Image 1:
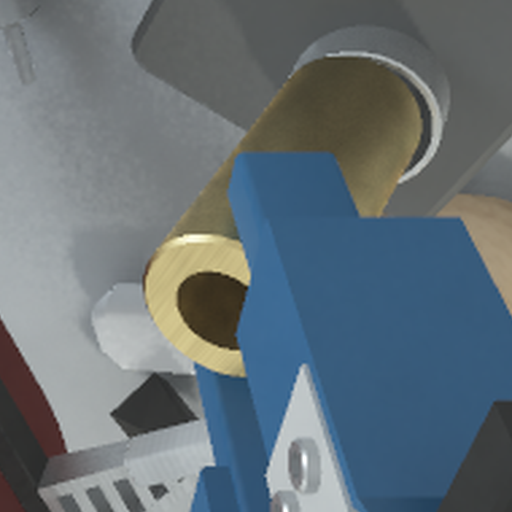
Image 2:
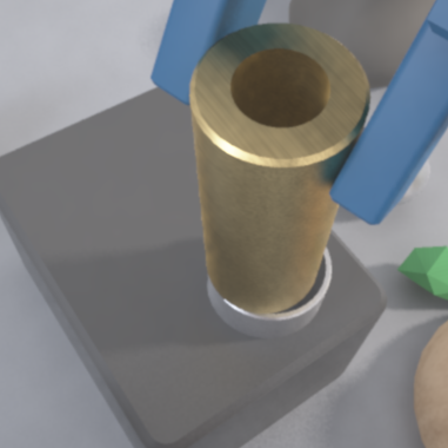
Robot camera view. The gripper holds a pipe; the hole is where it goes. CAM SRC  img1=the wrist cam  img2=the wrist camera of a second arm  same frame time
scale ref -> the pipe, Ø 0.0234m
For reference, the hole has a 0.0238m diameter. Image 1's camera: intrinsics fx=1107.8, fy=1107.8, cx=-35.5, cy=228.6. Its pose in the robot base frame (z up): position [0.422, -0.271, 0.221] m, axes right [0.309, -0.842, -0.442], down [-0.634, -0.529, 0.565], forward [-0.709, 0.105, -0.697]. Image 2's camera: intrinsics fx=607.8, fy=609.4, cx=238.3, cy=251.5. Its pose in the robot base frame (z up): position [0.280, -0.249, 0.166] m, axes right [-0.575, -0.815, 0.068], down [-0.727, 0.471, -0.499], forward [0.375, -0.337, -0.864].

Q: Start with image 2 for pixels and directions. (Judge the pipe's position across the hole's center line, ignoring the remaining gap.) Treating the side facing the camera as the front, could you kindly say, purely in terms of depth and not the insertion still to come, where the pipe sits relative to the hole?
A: In front of it

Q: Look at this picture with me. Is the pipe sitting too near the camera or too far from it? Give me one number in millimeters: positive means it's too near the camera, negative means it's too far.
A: +0.8 mm

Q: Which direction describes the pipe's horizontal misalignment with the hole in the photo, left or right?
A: Left

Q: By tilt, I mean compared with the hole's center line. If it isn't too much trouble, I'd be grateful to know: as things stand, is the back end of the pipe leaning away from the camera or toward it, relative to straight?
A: Toward

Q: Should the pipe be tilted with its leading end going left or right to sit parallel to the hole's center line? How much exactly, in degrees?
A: left, 2°

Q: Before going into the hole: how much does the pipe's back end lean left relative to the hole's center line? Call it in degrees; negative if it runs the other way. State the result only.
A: 2
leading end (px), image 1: [347, 120]
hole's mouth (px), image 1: [355, 124]
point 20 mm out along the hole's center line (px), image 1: [330, 189]
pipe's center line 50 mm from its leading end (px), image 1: [232, 293]
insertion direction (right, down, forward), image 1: [0.44, -0.56, 0.70]
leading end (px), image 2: [262, 260]
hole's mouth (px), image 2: [270, 262]
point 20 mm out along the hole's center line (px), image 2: [282, 208]
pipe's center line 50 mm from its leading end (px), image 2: [278, 107]
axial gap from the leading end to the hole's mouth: 1.4 mm
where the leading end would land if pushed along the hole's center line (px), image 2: [261, 263]
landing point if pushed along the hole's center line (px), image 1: [349, 116]

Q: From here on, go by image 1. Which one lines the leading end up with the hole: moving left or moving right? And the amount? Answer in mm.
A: right, 1.5 mm

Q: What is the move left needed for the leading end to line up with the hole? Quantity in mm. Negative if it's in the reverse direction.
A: -1.5
